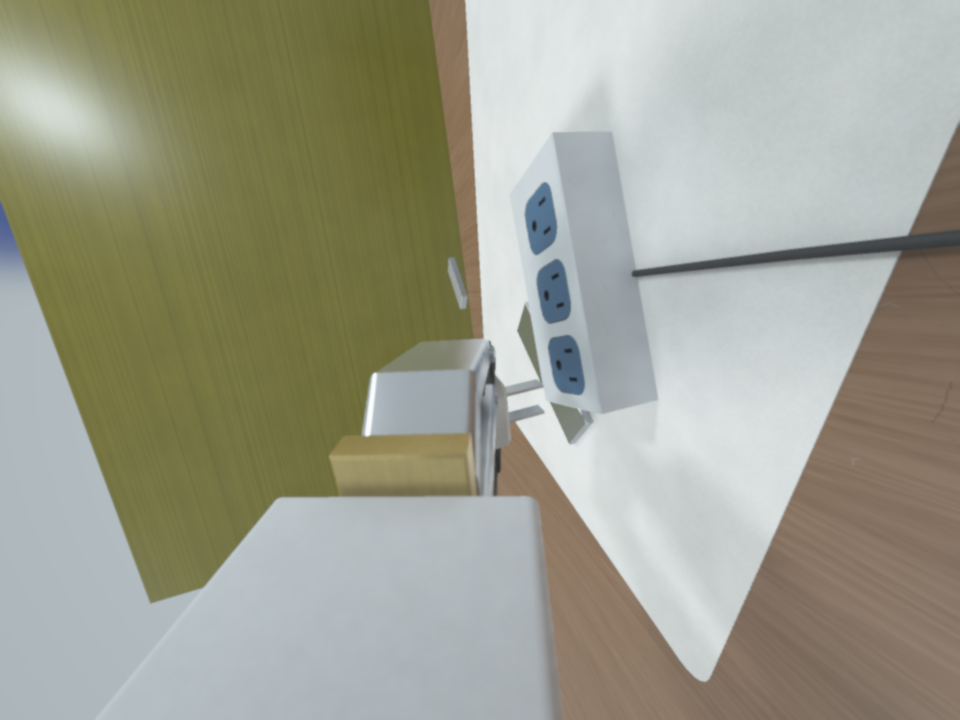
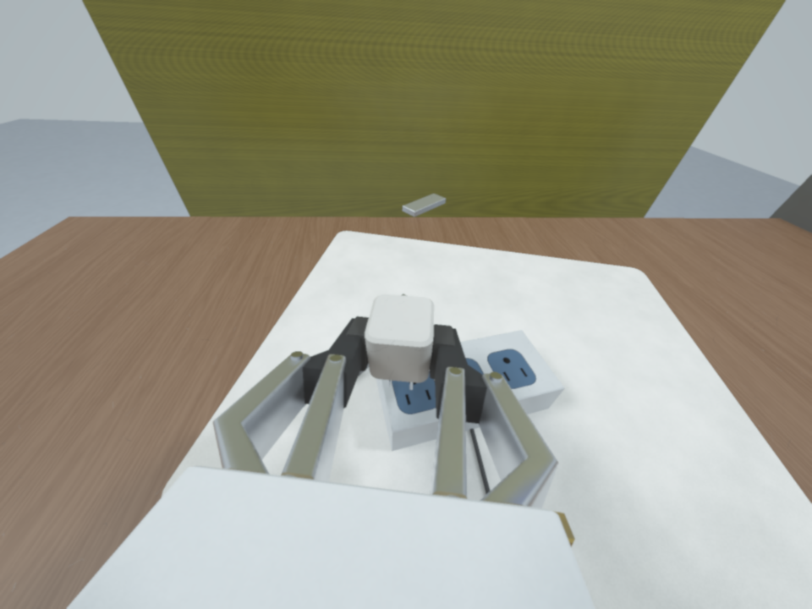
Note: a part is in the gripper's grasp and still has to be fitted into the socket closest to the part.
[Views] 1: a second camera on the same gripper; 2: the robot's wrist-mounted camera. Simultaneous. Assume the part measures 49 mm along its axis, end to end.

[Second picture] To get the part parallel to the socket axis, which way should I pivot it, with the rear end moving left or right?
Right
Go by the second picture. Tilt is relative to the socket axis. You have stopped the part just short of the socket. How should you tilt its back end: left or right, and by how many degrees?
Right, 2°
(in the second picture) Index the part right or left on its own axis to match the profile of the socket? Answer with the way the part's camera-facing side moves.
Right
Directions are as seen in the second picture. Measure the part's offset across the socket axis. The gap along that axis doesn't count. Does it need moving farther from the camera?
Yes.
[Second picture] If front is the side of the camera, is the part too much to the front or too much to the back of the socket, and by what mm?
Too much to the front, 1.1 mm.
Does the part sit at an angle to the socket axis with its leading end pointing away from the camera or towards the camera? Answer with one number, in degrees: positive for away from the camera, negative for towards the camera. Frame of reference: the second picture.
0
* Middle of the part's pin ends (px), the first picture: (536, 391)
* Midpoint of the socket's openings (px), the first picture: (564, 365)
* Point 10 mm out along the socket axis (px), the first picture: (544, 369)
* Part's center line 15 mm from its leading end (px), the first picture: (504, 399)
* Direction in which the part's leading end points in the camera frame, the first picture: [0.95, -0.20, 0.24]
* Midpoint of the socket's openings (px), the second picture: (415, 389)
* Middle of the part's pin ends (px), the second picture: (401, 375)
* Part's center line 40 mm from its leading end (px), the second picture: (401, 329)
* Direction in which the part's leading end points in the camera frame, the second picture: [-0.01, 0.74, 0.67]
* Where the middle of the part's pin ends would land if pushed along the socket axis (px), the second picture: (400, 389)
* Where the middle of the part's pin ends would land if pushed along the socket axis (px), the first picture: (566, 384)
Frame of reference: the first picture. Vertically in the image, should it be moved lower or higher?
Higher
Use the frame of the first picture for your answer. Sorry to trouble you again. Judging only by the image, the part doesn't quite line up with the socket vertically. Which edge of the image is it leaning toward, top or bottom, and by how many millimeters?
Bottom, 8.7 mm
